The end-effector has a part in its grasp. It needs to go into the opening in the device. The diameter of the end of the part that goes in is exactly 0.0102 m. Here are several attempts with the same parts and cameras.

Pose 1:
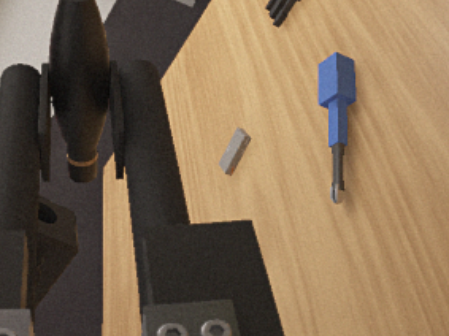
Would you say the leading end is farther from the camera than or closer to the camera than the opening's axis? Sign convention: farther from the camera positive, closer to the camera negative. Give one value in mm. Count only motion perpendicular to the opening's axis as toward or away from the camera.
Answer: -2
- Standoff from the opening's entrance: 24 mm

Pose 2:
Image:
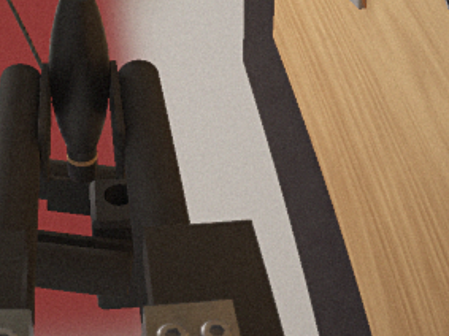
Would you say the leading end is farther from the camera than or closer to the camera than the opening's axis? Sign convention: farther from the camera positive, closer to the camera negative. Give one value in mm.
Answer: -2
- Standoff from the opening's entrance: 13 mm

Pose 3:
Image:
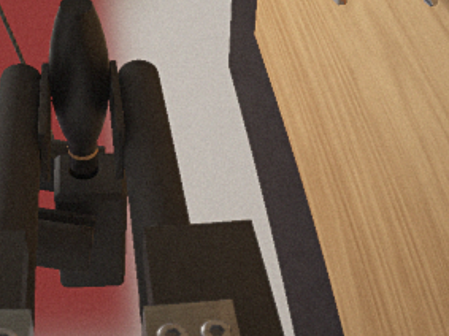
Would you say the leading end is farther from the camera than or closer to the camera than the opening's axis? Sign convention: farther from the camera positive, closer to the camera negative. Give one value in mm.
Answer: -3
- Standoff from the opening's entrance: 5 mm

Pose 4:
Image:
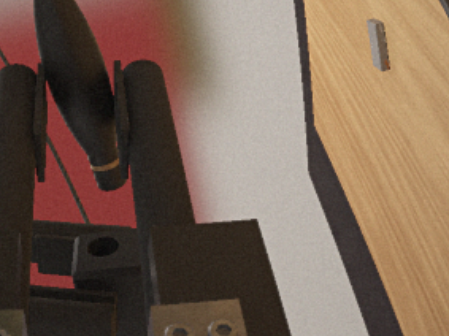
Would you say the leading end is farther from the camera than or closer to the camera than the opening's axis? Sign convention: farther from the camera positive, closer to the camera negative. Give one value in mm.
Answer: 4
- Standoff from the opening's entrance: 23 mm

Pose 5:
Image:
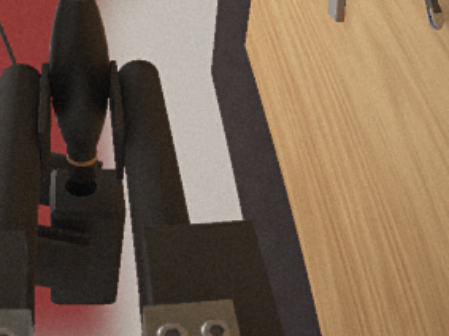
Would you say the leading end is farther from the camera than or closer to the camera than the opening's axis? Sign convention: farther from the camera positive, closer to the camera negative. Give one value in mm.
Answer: 2
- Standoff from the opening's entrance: 4 mm

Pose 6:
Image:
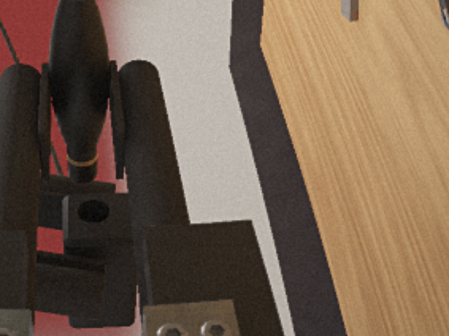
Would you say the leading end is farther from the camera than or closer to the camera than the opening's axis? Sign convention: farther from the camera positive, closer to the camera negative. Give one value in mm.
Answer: 10
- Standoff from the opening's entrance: 9 mm
